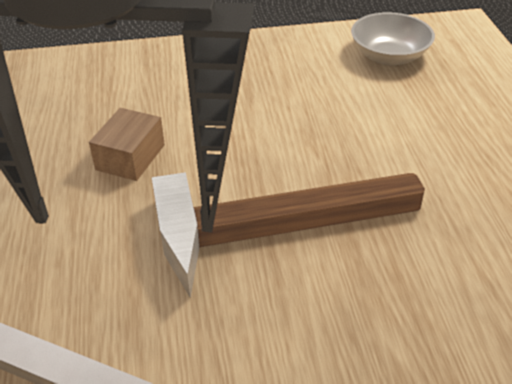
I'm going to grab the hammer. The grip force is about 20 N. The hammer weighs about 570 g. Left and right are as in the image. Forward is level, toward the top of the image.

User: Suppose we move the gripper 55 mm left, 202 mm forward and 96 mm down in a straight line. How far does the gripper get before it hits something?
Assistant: All the way
